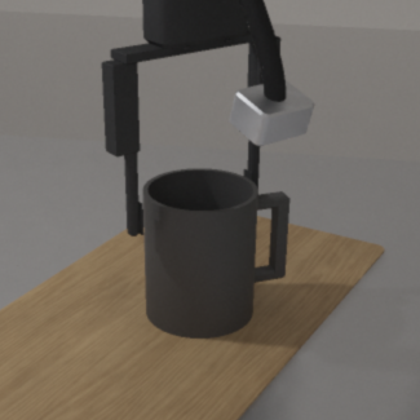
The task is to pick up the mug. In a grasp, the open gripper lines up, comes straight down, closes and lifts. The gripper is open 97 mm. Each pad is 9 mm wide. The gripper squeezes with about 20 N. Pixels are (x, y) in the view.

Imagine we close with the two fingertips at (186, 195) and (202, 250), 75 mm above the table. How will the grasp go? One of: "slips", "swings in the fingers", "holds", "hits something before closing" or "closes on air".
holds
